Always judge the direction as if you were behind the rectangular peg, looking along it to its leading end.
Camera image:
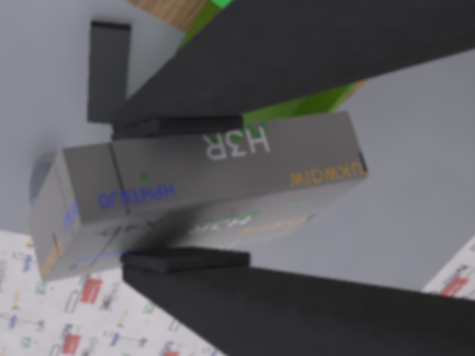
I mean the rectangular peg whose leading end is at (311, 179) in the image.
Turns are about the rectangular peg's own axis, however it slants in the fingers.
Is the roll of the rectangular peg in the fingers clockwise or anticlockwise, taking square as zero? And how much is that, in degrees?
Anticlockwise, 19.3°
